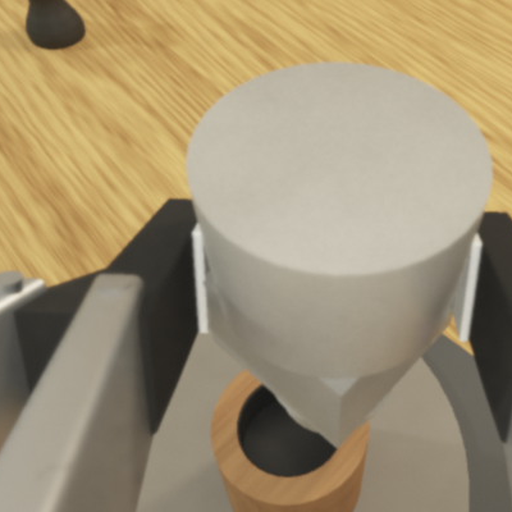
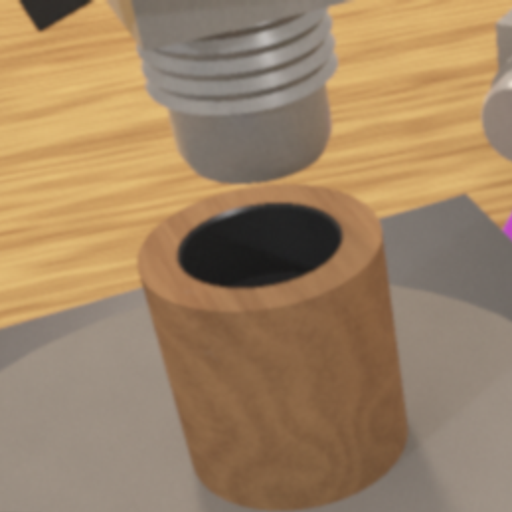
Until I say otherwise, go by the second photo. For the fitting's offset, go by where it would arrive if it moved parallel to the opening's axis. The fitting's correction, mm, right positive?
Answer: -2.6 mm
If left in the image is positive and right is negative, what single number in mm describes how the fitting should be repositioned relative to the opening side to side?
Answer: +2.6 mm
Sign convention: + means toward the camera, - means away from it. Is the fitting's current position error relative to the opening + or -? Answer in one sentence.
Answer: The error is -.
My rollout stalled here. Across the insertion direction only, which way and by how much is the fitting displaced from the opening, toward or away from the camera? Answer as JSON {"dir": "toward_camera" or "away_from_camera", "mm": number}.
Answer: {"dir": "away_from_camera", "mm": 11.0}
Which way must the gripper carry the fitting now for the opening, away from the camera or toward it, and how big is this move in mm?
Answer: Toward the camera, 11.0 mm.
